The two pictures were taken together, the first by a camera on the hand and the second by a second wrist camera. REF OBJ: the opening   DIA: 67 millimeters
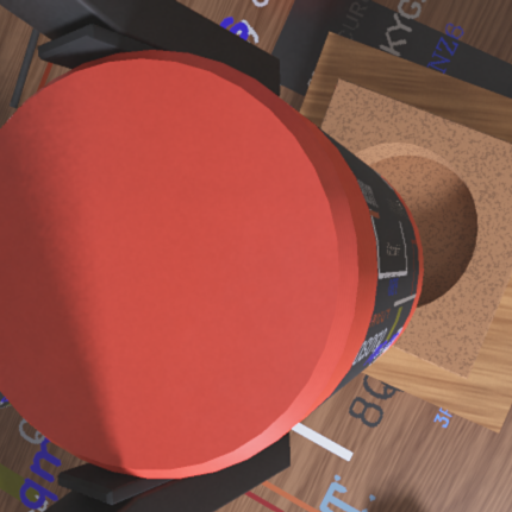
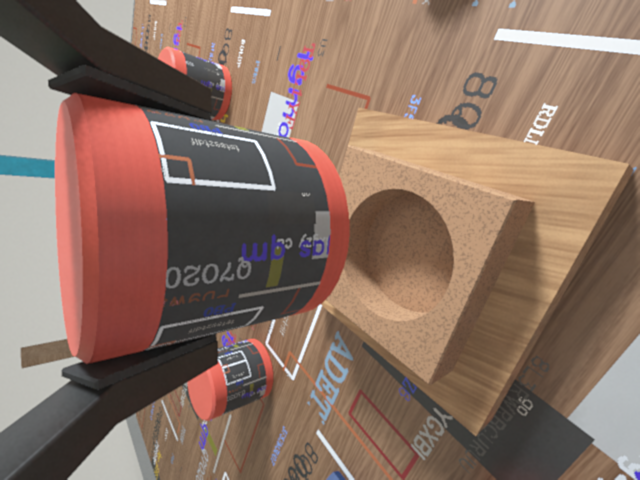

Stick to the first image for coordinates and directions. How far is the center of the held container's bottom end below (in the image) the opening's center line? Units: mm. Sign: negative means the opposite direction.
14.9
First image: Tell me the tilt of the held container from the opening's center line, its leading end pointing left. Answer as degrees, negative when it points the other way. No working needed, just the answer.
1
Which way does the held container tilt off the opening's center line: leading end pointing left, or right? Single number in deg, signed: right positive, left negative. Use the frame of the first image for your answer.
-1
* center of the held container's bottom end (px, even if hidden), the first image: [312, 265]
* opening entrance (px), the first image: [393, 227]
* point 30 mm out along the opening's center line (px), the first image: [373, 221]
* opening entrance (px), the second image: [389, 254]
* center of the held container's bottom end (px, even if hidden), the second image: [291, 227]
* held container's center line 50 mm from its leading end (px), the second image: [134, 229]
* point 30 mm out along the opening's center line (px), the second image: [350, 259]
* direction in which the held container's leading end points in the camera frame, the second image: [0.75, -0.04, 0.66]
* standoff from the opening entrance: 68.0 mm
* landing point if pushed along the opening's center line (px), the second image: [400, 225]
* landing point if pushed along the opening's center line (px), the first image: [378, 264]
